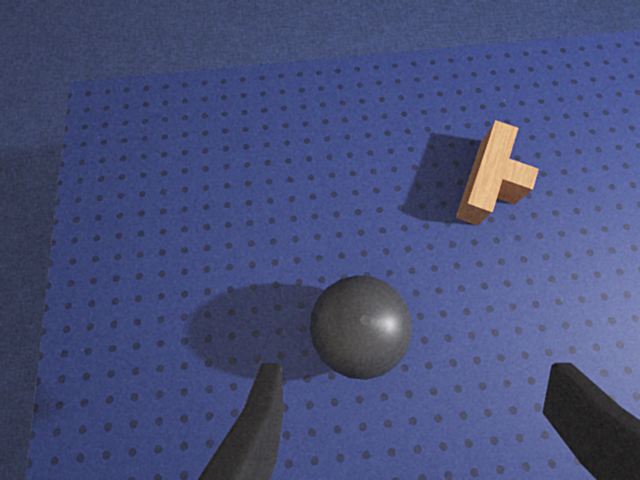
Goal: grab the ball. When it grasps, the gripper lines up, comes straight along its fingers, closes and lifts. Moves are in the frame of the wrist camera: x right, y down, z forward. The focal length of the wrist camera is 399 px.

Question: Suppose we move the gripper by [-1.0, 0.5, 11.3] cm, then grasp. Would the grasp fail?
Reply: No
